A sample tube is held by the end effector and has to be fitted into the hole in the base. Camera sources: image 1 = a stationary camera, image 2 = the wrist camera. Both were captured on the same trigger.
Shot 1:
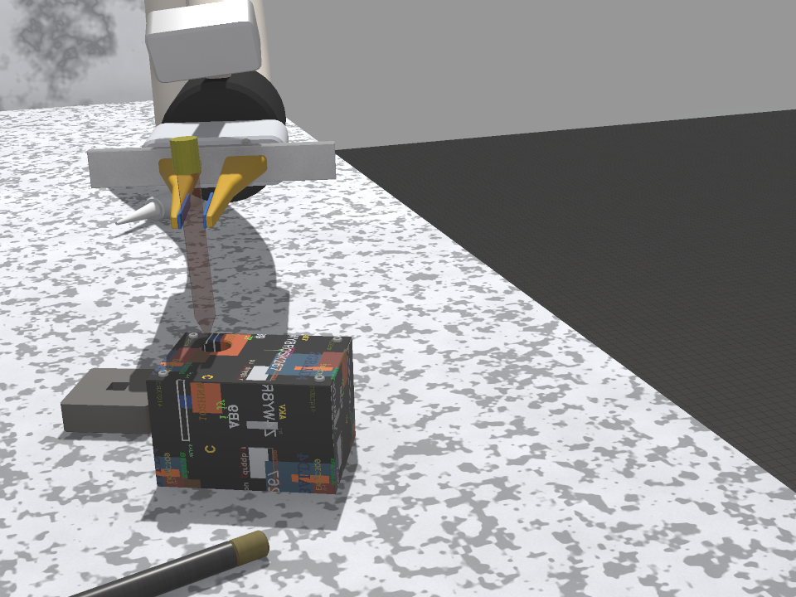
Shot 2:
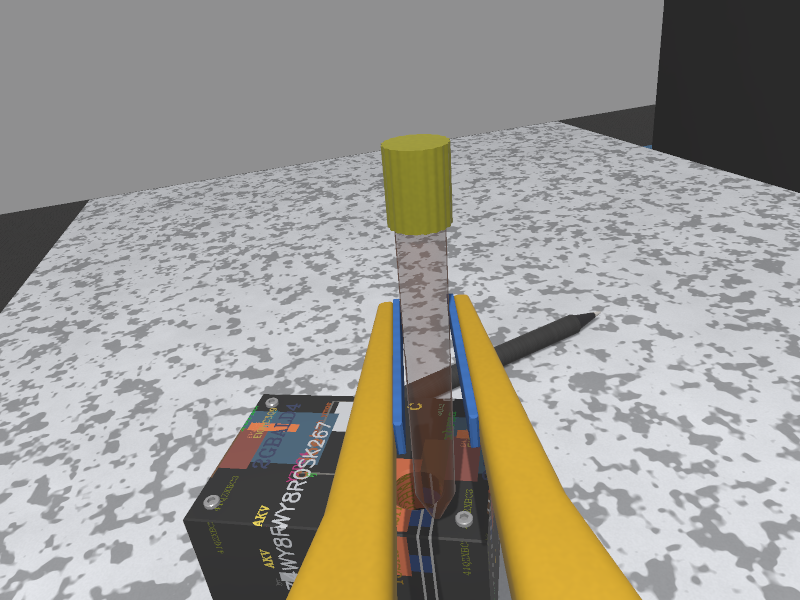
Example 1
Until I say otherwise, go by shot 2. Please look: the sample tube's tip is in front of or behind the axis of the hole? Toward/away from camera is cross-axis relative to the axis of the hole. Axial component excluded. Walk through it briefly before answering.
Shot 2: tip at [436, 515], hole at [416, 488]
Shot 1: tip at [207, 333], hole at [215, 345]
Let g be the gap along the axis, d the offset away from shot 2's camera, and s the offset to the right in shot 2
s ≈ 4.0 mm
In shot 2 it looks -6.5 mm out along the axis: 0.71 g + 0.7 d - 0.01 s = -6.5
In shot 1 it looks 5.4 mm out along the axis: 0.93 g - 0.37 d + 0.03 s = 5.4
Solving: g = 1.4 mm, d = -10.7 mm
So: in front
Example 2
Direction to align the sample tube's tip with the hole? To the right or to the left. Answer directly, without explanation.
left
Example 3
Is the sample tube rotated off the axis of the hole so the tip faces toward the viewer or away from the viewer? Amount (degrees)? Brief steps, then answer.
If it were straight, the sample tube would be seen about 43° from end-on
It's seen about 42° from end-on
Its upper end leans 43 - 42 = 1° toward the viewer, so its tip points away from the viewer
So: away, 1°
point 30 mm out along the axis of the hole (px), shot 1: [210, 279]
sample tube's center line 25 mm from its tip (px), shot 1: [200, 279]
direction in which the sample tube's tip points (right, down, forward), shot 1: [0.06, 0.95, 0.32]
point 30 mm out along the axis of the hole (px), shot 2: [404, 389]
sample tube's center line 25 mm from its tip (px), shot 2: [431, 432]
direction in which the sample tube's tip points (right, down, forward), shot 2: [0.07, 0.88, 0.47]
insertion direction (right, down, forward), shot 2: [0.11, 0.89, 0.45]
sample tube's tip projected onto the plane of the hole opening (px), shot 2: [437, 519]
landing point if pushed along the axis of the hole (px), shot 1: [207, 337]
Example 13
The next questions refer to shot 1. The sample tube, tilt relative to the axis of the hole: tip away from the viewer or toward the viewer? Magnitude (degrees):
toward, 2°
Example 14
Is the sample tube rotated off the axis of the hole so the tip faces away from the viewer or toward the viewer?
toward
